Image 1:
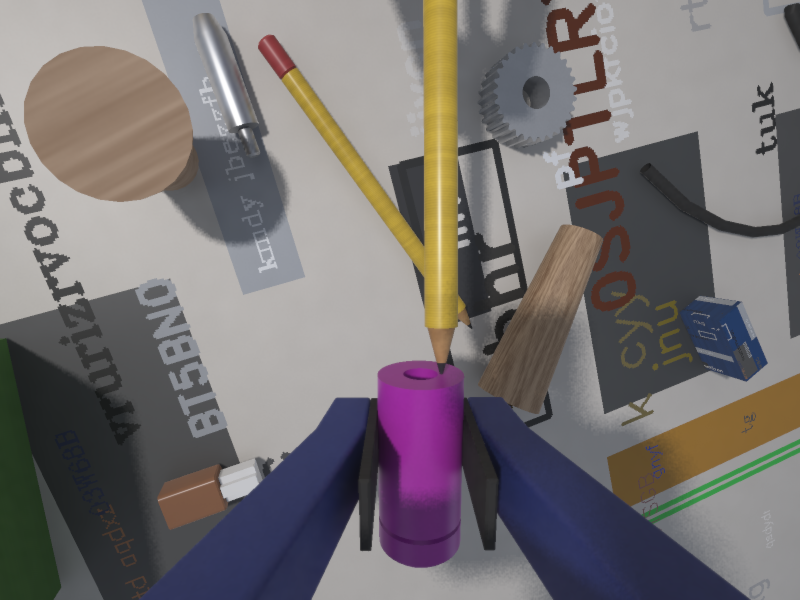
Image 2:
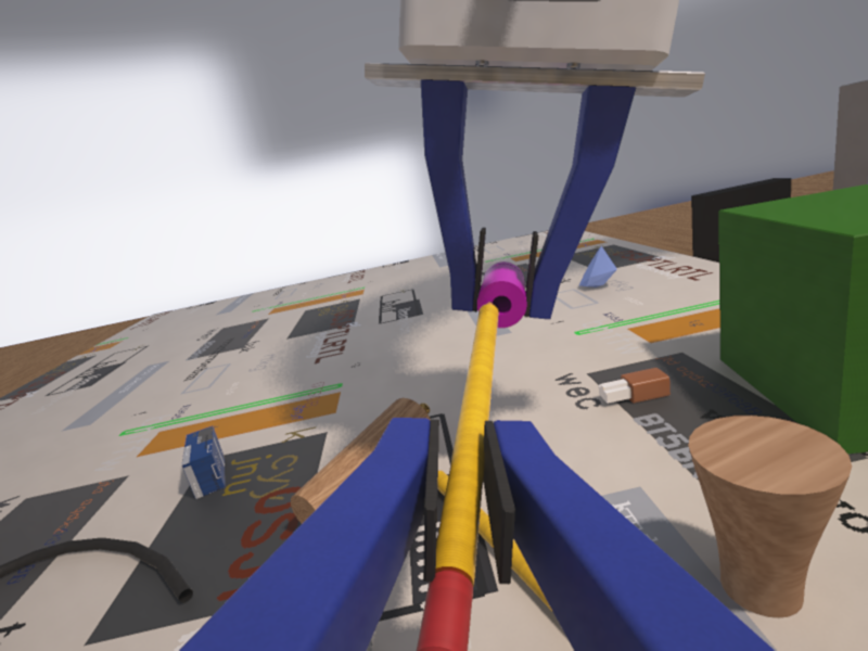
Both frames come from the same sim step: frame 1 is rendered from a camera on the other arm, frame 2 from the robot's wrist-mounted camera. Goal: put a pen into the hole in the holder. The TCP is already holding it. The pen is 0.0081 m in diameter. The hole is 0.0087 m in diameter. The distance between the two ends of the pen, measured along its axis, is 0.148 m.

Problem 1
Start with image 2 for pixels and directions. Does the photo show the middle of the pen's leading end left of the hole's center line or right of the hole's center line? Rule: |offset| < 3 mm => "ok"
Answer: left
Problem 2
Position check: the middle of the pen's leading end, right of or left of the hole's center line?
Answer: left
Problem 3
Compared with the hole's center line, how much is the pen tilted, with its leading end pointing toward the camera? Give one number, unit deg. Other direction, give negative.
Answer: +7
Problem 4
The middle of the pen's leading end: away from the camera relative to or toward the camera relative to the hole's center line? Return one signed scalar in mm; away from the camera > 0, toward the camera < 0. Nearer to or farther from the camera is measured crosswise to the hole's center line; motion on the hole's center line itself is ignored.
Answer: -1
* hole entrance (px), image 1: (420,373)
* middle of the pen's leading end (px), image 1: (441,373)
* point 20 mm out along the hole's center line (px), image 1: (421,294)
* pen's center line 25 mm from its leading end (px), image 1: (441,272)
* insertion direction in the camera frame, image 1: [0.00, 0.99, 0.17]
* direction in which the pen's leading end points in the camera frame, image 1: [0.01, 1.00, 0.05]
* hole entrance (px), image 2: (501,305)
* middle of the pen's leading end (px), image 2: (490,302)
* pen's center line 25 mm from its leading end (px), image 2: (486,326)
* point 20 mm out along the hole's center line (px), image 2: (500,318)
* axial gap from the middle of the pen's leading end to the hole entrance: 0 mm
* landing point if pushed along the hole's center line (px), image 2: (490,302)
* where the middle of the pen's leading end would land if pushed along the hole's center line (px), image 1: (441,374)
